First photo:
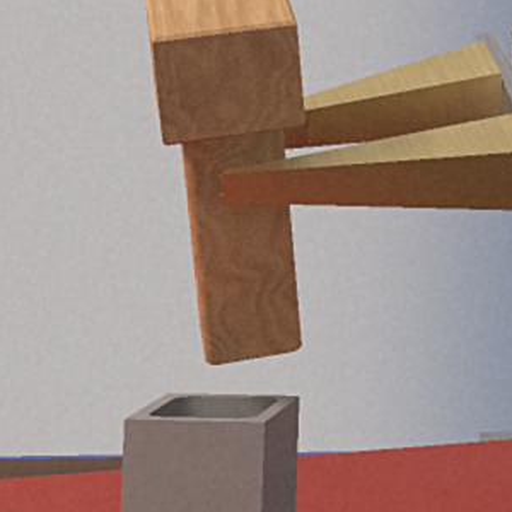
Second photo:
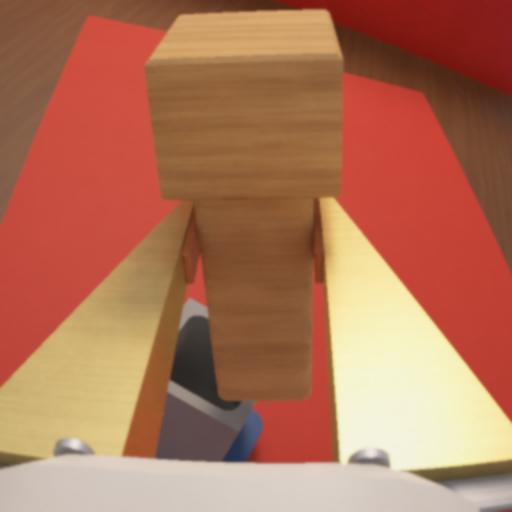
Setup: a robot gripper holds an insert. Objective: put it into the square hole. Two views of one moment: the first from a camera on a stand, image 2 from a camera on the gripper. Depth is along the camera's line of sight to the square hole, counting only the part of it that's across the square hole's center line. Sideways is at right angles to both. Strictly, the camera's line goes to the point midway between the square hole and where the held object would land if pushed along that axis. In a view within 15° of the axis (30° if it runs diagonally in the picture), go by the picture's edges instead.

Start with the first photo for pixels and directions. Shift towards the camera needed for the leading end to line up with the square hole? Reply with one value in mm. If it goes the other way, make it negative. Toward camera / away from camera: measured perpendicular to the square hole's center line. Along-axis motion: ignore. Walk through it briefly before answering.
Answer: The first photo: leading end at (250, 337), square hole at (214, 407)
The second photo: leading end at (265, 368), square hole at (212, 360)
Let g be the gap along the axis, d the offset away from the first photo's camera, and s the offset to the right in the first photo
s ≈ 8.9 mm
In the first photo it looks 18.8 mm out along the axis: 0.98 g + 0.19 d = 18.8
In the second photo it looks 15.2 mm across the axis (right is positive): 0.99 d + 0.13 s = 15.2
Solving: g = 16.4 mm, d = 14.2 mm
Final answer: 14.2
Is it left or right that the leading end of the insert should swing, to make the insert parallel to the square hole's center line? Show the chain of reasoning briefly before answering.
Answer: Leading end at (250, 337)
50 mm back along its center line: (235, 174)
If it were straight, that would be at (256, 157)
The difference has a component of 21.2 px left
At about 3.73 px/mm, that's 21.2 / 3.73 = 5.7 mm
Its back end leans asin(5.7 / 50) = 7° that way, so its leading end points right
Final answer: Left
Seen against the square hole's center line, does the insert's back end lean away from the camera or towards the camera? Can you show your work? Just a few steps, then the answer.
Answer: If it were straight, the insert would be seen about 81° from end-on
It's seen about 61° from end-on
Its back end leans 81 - 61 = 20° towards the camera, so its leading end points away from the camera
Final answer: Towards
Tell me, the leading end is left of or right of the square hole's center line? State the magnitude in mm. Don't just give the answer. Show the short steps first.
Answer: Leading end at (250, 337), square hole at (214, 407)
Gap along the axis ≈ 16.4 mm
Pushed straight in, it lands at (248, 396)
Its miss has a component of 33.6 px right
Scale that way ≈ 3.75 px/mm
Offset = 33.6 / 3.75 = 9.0 mm
Final answer: 9.0 mm right
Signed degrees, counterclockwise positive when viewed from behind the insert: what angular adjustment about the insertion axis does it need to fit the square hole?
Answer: -20
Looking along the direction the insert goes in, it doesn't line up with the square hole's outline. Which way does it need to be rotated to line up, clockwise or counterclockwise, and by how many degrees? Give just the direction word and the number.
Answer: clockwise 20
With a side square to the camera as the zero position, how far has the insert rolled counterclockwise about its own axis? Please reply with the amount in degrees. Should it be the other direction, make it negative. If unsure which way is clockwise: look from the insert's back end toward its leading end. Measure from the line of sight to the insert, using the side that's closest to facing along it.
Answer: 3
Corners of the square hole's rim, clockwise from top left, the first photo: (144, 416), (177, 395), (282, 398), (253, 418)
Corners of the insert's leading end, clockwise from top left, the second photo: (227, 339), (307, 339), (309, 400), (219, 400)
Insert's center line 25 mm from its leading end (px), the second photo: (262, 305)
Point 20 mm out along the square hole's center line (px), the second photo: (227, 325)
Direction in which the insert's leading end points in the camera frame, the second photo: [0.05, 0.89, 0.45]
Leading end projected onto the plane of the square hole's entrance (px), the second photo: (250, 395)
